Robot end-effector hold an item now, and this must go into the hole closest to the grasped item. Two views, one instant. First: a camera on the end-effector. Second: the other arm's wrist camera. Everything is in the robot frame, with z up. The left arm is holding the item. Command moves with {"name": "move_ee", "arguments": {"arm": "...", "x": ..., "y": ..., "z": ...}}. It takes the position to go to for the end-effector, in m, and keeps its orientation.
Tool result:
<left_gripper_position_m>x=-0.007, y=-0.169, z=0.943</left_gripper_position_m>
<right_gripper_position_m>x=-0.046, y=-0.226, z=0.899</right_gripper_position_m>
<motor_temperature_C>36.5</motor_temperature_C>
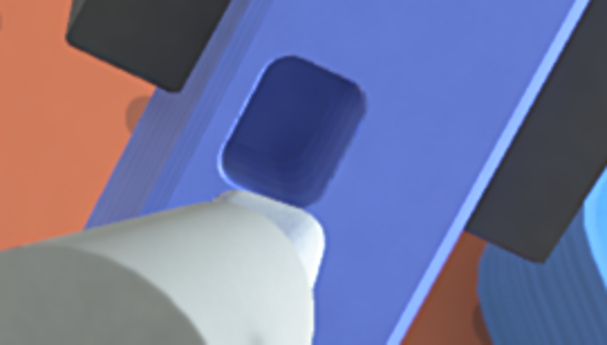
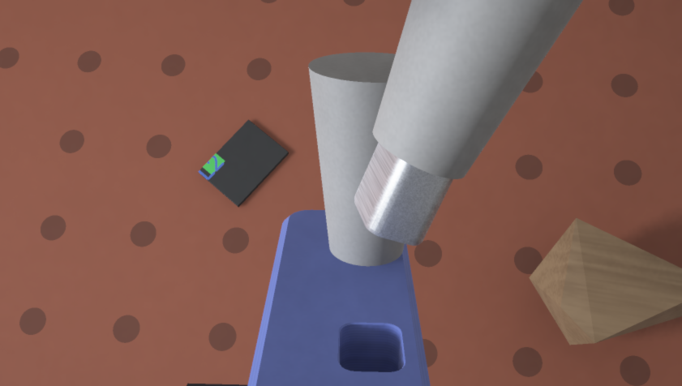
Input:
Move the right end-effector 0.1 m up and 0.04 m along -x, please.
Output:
{"name": "move_ee", "arguments": {"arm": "right", "x": -0.086, "y": -0.226, "z": 0.999}}
